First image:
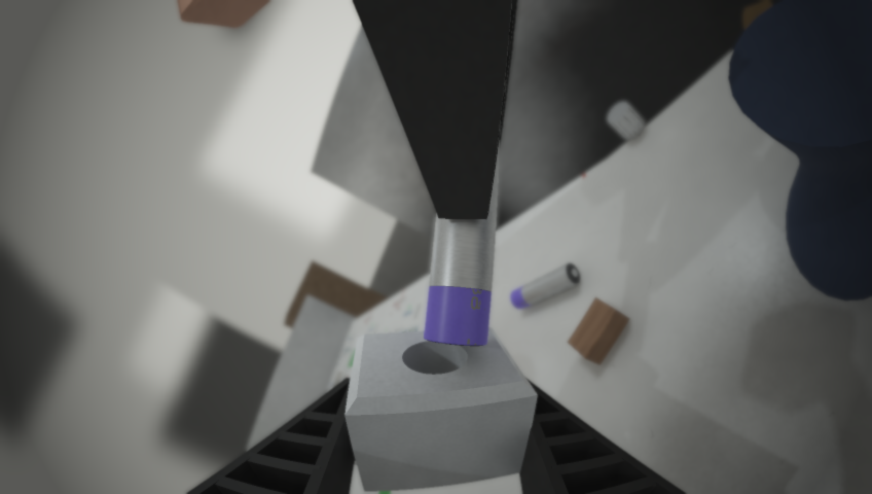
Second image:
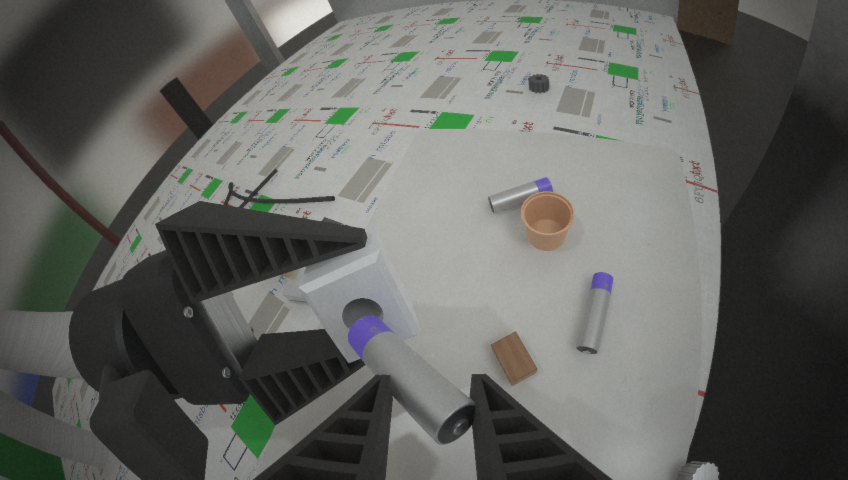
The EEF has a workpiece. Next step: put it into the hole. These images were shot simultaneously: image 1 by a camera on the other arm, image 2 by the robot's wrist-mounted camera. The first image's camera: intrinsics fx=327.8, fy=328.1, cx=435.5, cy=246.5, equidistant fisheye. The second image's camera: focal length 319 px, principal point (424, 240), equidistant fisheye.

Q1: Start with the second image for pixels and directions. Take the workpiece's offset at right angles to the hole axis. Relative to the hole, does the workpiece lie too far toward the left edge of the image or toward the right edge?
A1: It lies too far toward the right edge.
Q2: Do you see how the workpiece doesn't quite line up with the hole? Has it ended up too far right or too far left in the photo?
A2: It's ended up too far right.
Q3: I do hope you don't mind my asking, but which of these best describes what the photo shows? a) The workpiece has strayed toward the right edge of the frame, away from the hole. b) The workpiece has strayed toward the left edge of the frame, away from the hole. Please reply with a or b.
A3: a
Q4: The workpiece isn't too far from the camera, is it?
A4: Yes, it is.
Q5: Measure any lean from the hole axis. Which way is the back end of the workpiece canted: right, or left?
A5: It's canted right.
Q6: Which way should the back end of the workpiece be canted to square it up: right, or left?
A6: It should be canted left.
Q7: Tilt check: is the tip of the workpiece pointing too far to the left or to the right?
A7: left
